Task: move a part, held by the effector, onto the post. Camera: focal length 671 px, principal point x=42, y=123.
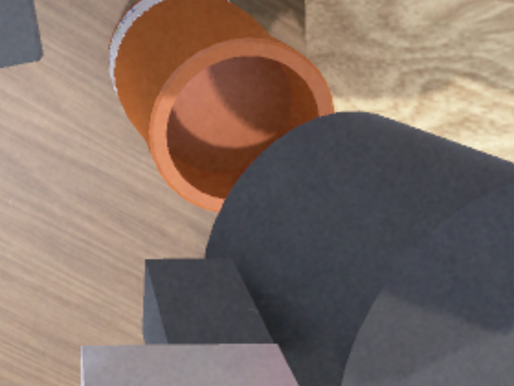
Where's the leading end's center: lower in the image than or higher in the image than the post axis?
Lower

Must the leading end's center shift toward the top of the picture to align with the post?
Yes

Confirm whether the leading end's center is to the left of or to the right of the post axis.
Right

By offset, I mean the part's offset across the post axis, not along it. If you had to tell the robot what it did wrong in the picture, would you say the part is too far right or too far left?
I'd say it's too far right.

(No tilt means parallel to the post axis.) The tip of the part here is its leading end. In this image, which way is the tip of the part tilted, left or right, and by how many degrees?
Left, 20 degrees

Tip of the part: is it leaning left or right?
Left.

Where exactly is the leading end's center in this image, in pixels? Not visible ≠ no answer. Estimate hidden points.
x=321, y=243

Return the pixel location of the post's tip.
x=242, y=130

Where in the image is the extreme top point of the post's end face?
x=251, y=42

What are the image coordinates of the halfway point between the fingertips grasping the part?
x=395, y=289

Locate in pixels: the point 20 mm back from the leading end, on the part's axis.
x=416, y=304

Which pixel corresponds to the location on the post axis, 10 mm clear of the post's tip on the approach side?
x=255, y=145

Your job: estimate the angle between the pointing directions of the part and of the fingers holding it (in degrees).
20°

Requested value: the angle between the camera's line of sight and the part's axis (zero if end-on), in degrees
51°

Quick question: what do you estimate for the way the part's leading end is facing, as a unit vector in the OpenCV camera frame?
[-0.34, -0.29, 0.89]

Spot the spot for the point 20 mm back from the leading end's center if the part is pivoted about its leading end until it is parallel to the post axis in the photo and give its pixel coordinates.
x=373, y=308

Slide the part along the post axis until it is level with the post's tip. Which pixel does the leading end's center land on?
x=250, y=156
